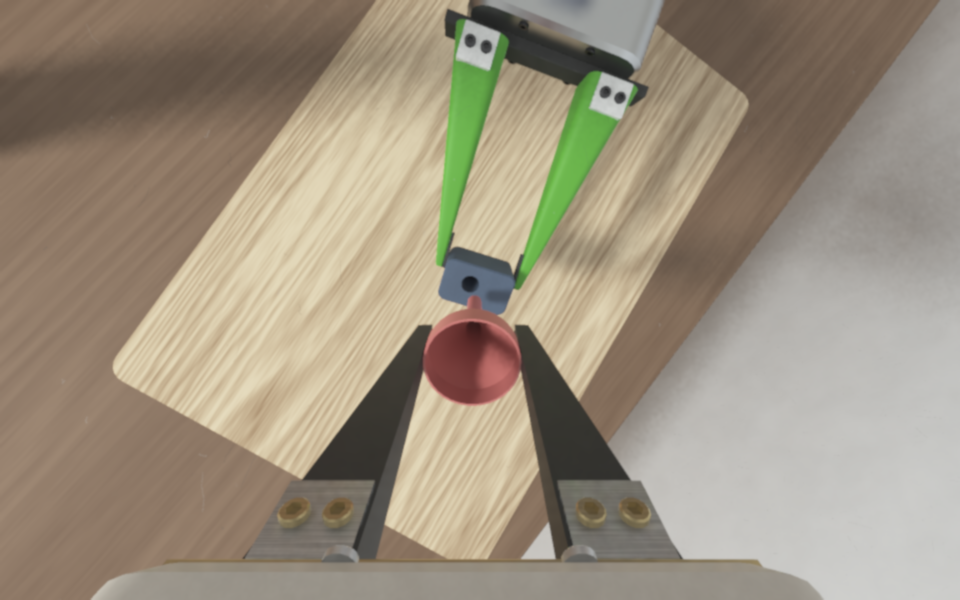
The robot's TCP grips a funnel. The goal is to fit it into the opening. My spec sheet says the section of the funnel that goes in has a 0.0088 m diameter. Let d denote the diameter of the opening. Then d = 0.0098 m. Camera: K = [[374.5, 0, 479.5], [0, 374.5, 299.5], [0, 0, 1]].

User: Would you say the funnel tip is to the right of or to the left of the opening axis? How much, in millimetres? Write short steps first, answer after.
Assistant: Leading end at (474, 301), opening at (470, 284)
Gap along the axis ≈ 10.8 mm
Pushed straight in, it lands at (474, 294)
Its miss has a component of 5.3 px to the right
Scale that way ≈ 1.81 px/mm
Offset = 5.3 / 1.81 = 2.9 mm
Answer: right, 2.9 mm

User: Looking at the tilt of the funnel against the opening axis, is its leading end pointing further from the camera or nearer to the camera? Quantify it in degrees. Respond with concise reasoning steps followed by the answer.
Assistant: Leading end at (474, 301)
50 mm back along its center line: (472, 344)
If it were straight, that would be at (472, 349)
The difference has a component of 4.8 px nearer to the camera
At about 2.17 px/mm, that's 4.8 / 2.17 = 2.2 mm
Its tail end leans asin(2.2 / 50) = 3° that way, so its leading end points further from the camera
Answer: further, 3°

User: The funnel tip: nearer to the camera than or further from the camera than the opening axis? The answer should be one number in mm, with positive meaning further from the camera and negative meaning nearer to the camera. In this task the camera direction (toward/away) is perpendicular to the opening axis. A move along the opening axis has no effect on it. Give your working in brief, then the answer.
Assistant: Leading end at (474, 301), opening at (470, 284)
Gap along the axis ≈ 10.8 mm
Pushed straight in, it lands at (474, 294)
Its miss has a component of 9.5 px further from the camera
Scale that way ≈ 1.69 px/mm
Offset = 9.5 / 1.69 = 5.6 mm
Answer: 5.6

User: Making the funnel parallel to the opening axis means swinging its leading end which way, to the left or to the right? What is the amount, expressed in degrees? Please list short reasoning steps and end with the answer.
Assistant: Leading end at (474, 301)
50 mm back along its center line: (472, 344)
If it were straight, that would be at (472, 349)
The difference has a component of 0.1 px to the left
At about 2.47 px/mm, that's 0.1 / 2.47 = 0.0 mm
Its tail end leans asin(0.0 / 50) = 0° that way
Answer: 0°
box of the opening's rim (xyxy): [461, 275, 479, 292]
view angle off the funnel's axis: 20°
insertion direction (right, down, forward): [0.00, -0.38, 0.92]
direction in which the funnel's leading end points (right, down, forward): [0.00, -0.34, 0.94]
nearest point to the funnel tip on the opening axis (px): (469, 291)
